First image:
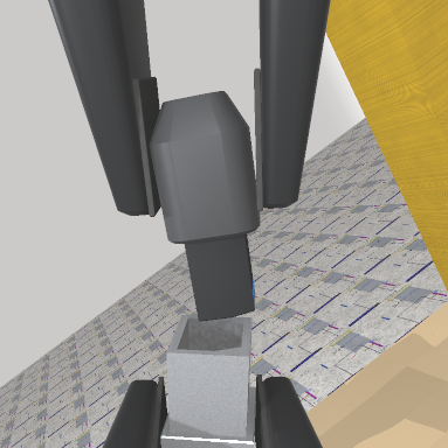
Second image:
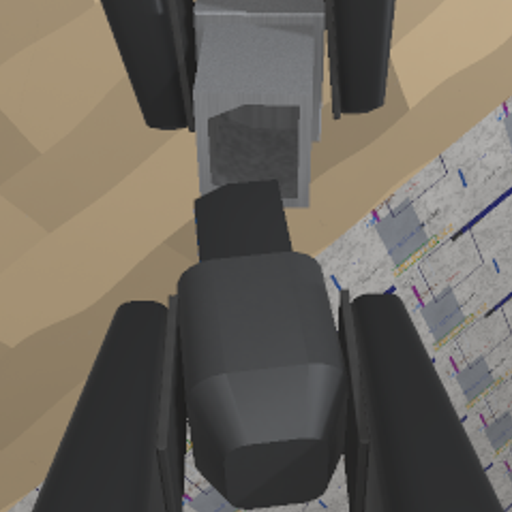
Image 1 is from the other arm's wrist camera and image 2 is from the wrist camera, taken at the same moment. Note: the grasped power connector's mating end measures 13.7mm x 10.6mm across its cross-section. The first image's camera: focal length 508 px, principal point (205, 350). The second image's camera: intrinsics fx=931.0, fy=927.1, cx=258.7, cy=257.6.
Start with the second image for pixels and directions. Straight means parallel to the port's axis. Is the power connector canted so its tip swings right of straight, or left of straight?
Left

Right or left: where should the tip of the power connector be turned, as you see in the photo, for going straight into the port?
right

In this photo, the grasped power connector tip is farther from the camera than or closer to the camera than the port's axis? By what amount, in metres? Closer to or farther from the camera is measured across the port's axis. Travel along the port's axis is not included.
0.0101 m farther

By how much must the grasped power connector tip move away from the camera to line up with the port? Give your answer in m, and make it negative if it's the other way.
-0.0101

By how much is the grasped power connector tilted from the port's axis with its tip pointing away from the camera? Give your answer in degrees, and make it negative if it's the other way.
-1

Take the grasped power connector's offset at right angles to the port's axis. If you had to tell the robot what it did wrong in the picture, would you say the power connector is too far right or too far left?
I'd say it's too far left.

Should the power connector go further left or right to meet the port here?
right

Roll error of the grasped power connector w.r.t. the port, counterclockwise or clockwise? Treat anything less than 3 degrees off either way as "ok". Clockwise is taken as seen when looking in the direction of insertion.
ok
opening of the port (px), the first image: (212, 333)
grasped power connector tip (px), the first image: (228, 306)
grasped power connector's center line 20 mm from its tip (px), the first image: (212, 204)
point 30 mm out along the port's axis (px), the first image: (213, 159)
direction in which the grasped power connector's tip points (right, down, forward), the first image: [0.17, 0.91, 0.39]
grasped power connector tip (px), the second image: (237, 222)
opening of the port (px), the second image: (253, 153)
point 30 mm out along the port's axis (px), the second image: (238, 334)
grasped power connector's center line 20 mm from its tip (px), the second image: (255, 340)
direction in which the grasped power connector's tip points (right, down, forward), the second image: [-0.12, -0.70, 0.71]
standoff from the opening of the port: 0.0016 m
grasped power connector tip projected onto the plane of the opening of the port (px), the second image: (237, 214)
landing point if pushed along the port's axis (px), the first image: (228, 314)

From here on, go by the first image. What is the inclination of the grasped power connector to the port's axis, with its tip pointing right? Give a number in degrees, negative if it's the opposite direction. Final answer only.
10
